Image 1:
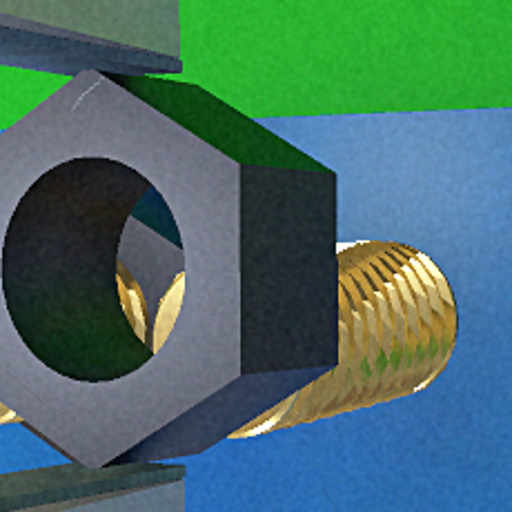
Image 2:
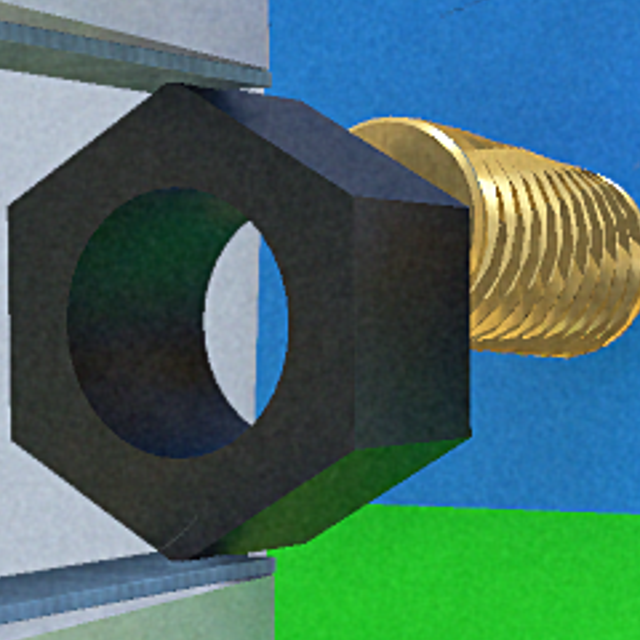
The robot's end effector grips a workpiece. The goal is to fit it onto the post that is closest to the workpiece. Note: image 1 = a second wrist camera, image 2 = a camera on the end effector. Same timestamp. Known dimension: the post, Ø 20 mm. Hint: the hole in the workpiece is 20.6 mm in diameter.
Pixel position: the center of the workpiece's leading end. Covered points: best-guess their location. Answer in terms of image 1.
[200, 269]
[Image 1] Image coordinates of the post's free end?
[224, 349]
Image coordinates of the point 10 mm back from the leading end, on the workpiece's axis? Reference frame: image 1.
[138, 269]
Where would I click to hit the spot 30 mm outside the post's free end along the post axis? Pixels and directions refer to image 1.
[28, 385]
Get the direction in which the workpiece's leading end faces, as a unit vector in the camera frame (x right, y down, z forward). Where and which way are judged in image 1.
[0.38, -0.03, 0.92]
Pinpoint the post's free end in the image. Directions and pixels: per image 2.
[382, 226]
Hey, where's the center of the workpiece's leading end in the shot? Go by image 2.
[305, 323]
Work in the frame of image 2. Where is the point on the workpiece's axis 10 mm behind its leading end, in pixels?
[231, 323]
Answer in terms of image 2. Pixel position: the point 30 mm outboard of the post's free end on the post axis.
[160, 181]
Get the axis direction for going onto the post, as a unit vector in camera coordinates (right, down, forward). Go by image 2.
[0.37, 0.03, 0.93]
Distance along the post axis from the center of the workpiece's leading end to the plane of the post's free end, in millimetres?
7.2 mm
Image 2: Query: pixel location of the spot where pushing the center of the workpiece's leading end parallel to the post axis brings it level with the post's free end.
[353, 328]
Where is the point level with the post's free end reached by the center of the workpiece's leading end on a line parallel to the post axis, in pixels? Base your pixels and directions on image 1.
[241, 265]
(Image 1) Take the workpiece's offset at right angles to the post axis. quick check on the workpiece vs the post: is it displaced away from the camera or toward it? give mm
toward the camera, 3.9 mm
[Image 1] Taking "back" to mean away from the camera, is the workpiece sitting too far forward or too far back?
too far forward
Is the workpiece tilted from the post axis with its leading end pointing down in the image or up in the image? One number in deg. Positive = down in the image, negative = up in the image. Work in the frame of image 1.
+4
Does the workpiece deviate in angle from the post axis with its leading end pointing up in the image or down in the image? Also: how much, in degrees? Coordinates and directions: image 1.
4° down
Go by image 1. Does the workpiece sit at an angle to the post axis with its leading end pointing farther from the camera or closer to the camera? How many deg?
1° farther
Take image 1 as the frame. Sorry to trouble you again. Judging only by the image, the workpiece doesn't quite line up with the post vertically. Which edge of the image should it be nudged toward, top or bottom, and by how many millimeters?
Bottom, 8.4 mm
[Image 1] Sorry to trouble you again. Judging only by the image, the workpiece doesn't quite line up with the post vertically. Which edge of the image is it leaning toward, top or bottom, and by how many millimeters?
Top, 8.4 mm
